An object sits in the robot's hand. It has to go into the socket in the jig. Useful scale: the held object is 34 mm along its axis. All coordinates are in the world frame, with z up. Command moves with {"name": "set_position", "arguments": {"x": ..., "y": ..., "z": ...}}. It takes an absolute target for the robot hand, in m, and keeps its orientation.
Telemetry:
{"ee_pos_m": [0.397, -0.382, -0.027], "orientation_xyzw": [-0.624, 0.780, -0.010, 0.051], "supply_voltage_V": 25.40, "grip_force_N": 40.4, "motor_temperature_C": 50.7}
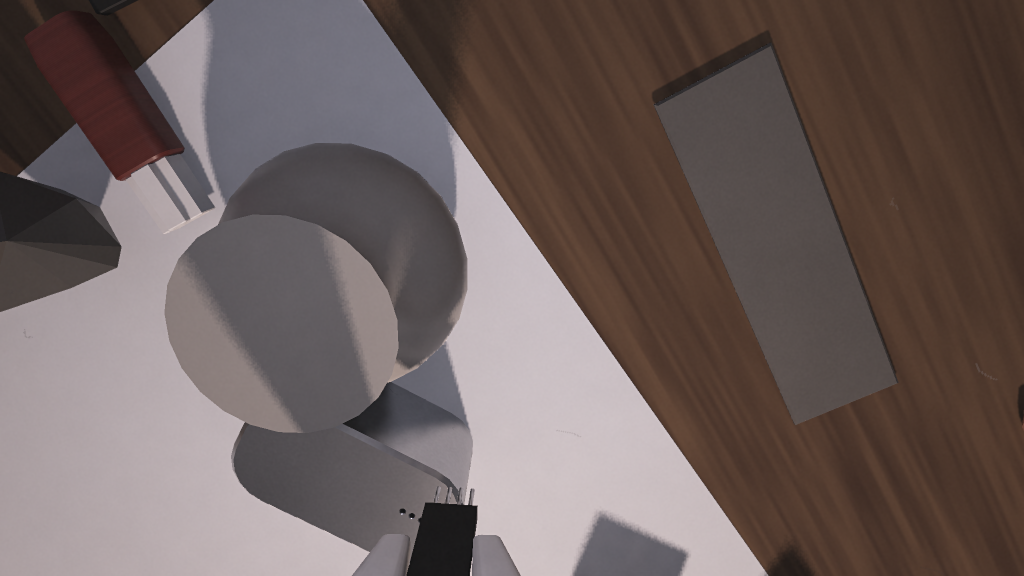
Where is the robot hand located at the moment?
[0.397, -0.382, -0.027]
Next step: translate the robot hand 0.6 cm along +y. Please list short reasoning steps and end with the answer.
Now at [0.397, -0.382, -0.027]
Move by [0.000, 0.006, 0.000]
x: 0.397 + 0.000 = 0.397
y: -0.382 + 0.006 = -0.376
z: -0.027 + 0.000 = -0.027
=> {"name": "set_position", "arguments": {"x": 0.397, "y": -0.376, "z": -0.027}}
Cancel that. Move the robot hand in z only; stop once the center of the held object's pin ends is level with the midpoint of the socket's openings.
{"name": "set_position", "arguments": {"x": 0.397, "y": -0.382, "z": -0.034}}
